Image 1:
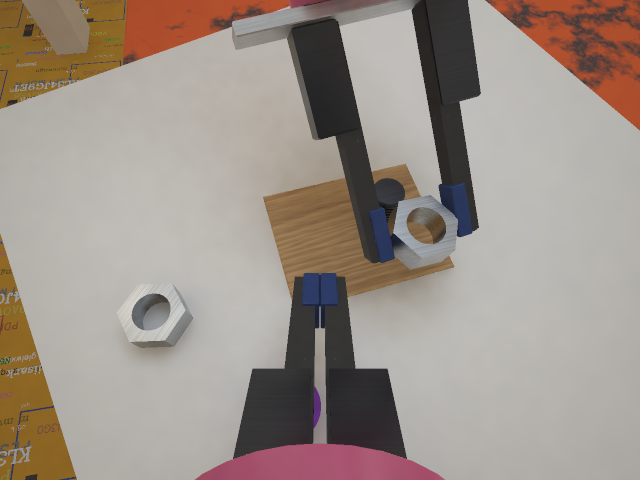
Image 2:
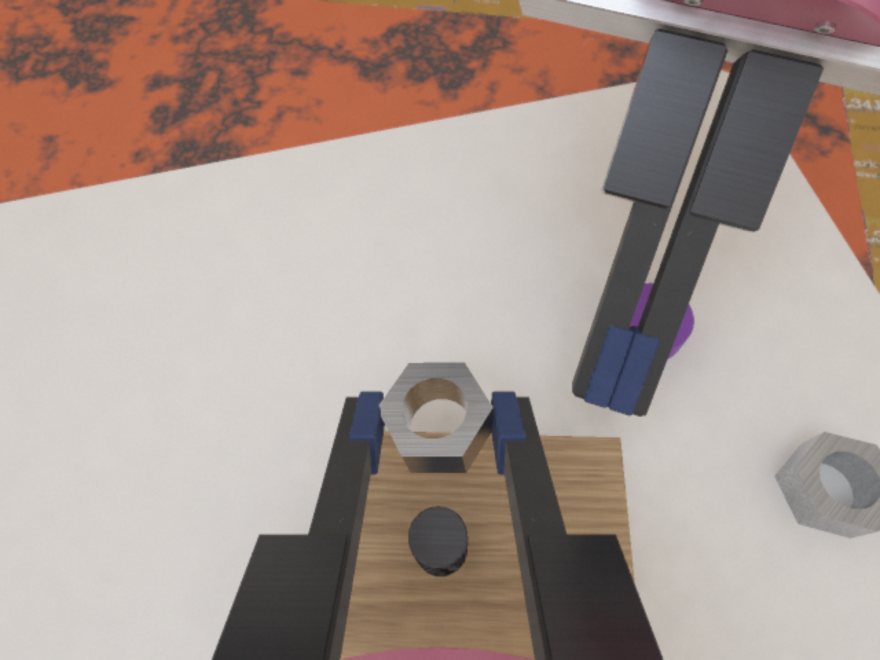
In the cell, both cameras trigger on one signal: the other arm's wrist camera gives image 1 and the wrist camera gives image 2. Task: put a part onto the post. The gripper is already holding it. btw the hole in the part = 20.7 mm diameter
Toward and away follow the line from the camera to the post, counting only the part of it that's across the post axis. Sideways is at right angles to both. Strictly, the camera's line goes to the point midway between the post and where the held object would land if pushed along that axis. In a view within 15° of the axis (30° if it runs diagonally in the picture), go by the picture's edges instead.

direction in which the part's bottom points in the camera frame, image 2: [0.12, 0.49, 0.86]
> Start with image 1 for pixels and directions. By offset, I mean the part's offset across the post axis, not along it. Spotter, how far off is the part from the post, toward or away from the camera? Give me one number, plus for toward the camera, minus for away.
+25.6 mm
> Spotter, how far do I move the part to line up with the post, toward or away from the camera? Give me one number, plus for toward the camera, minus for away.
-25.6 mm
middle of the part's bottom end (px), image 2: (440, 427)
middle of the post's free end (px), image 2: (437, 536)
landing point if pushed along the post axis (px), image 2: (440, 431)
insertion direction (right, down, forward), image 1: [-0.04, 0.43, 0.90]
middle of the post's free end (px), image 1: (389, 191)
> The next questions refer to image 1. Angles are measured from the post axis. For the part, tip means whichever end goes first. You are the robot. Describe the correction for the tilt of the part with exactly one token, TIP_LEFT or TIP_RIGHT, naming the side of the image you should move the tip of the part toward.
TIP_RIGHT
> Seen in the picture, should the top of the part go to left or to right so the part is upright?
left
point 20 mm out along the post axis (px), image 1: (396, 171)
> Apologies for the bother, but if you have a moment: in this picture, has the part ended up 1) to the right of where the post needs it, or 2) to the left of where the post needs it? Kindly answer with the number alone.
1
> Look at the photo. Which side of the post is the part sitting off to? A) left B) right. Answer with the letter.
B
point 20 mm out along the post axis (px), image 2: (435, 526)
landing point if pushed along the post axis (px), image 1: (412, 242)
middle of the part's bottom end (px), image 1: (414, 238)
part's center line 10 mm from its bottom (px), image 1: (421, 231)
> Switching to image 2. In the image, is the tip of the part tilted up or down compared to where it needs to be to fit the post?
down
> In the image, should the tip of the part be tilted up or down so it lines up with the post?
up
